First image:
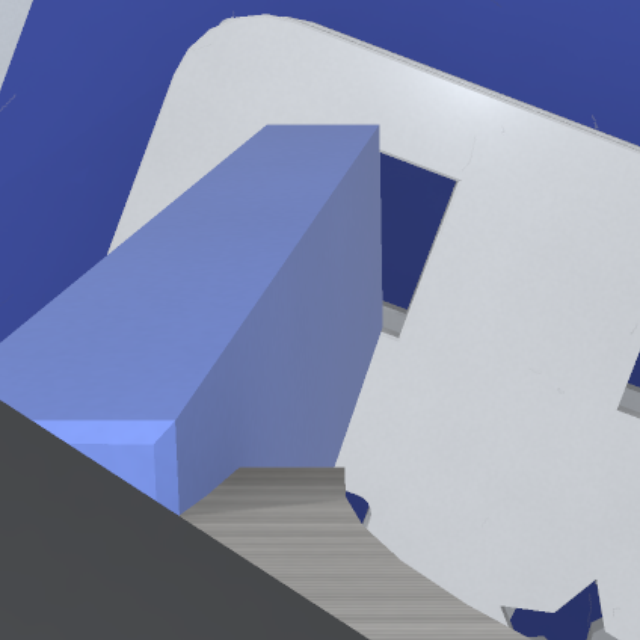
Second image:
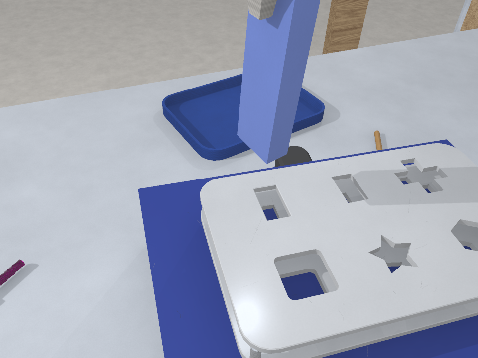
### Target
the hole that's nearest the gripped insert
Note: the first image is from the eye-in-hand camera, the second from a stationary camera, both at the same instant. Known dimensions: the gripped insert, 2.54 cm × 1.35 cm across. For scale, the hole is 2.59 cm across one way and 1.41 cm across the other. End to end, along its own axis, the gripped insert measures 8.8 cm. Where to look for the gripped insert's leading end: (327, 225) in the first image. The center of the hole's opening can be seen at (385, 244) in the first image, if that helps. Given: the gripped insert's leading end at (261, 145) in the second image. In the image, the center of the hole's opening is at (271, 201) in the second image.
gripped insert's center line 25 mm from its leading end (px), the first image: (287, 287)
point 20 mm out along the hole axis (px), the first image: (373, 269)
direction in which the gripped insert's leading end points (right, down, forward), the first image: [0.00, -0.16, 0.99]
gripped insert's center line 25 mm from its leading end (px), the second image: (267, 108)
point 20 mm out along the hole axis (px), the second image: (275, 175)
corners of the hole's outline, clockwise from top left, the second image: (253, 188), (275, 184), (291, 215), (267, 220)
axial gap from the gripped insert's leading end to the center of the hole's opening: 36.9 mm
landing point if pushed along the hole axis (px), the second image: (257, 195)
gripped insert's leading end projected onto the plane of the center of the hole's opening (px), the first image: (359, 188)
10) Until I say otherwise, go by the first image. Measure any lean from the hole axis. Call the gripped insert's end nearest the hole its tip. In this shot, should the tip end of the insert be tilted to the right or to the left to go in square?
It should be tilted to the left.
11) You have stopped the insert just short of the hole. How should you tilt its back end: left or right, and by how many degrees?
Right, 2°
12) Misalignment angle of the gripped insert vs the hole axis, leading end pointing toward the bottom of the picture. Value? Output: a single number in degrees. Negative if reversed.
-6
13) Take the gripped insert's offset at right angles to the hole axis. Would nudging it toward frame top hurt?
Yes
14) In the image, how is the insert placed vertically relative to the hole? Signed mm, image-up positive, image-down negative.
+8.6 mm
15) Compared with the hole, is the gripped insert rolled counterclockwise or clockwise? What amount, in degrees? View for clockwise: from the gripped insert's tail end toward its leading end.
21° counterclockwise
